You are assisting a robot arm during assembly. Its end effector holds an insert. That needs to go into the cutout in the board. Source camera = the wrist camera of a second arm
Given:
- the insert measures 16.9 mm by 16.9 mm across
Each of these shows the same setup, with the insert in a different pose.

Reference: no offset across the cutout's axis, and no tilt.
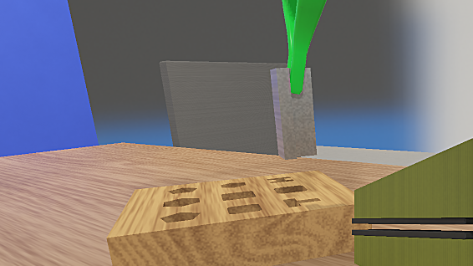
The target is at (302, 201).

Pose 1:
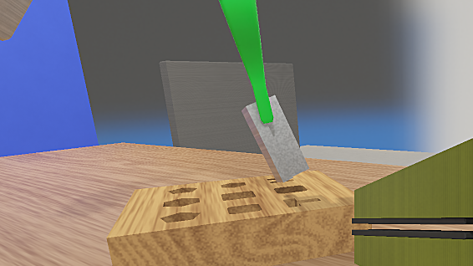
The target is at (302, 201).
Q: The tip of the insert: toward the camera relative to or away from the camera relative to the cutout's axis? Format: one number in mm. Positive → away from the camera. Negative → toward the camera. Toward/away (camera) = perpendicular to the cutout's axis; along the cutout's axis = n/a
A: 14.5

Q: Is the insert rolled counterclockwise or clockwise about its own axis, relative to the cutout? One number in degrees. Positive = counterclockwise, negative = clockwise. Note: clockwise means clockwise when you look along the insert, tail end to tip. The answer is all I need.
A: 4

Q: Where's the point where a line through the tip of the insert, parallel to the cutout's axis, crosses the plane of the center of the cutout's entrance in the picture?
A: (295, 195)

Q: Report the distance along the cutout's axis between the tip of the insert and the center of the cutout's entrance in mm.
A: 10.9 mm
